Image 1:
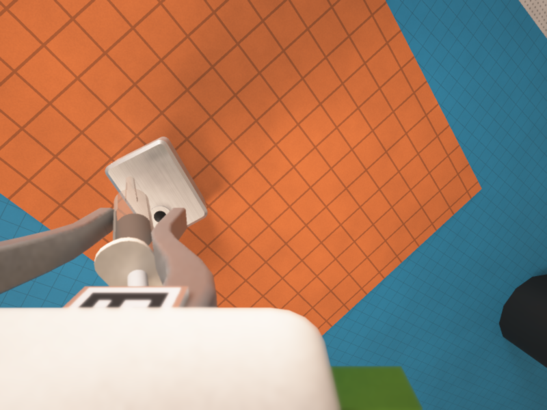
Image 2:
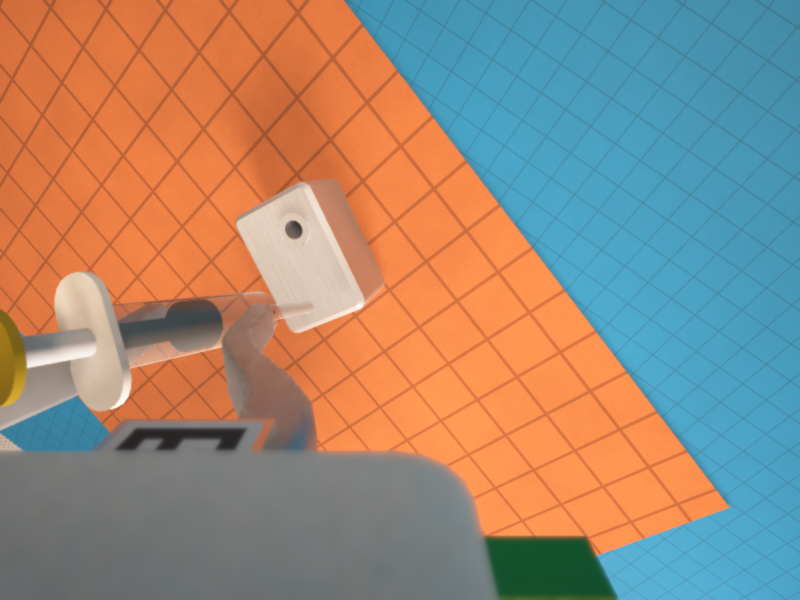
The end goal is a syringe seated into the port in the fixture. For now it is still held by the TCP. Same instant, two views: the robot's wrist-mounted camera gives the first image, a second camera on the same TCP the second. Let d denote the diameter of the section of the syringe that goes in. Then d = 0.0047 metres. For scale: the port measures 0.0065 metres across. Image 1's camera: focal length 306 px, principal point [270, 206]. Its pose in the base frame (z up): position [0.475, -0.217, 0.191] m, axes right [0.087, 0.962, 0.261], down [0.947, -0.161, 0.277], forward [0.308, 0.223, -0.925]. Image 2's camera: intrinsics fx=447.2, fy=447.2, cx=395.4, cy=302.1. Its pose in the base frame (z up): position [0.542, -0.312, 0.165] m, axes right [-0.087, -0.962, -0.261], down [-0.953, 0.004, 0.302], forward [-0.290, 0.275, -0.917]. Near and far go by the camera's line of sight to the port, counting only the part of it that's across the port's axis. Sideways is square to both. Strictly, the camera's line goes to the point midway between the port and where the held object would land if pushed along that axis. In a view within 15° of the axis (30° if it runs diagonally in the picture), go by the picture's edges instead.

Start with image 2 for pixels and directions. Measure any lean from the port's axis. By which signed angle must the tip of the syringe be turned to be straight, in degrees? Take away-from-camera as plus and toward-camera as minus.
+2°
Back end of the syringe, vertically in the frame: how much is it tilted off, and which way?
15°, up
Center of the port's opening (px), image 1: [160, 216]
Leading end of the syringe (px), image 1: [130, 180]
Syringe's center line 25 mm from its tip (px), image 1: [132, 204]
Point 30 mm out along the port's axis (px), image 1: [155, 237]
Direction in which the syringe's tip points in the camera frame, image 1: [-0.40, -0.46, 0.80]
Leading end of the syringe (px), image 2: [308, 306]
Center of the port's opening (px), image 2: [293, 229]
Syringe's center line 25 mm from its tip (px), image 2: [256, 315]
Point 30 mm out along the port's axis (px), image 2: [242, 246]
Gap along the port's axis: 12.4 mm
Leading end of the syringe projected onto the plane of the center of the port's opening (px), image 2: [324, 295]
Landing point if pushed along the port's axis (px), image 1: [134, 175]
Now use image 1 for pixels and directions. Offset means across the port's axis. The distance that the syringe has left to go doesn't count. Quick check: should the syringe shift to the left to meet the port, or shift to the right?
It should shift to the right.
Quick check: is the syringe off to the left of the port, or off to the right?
It's off to the left.
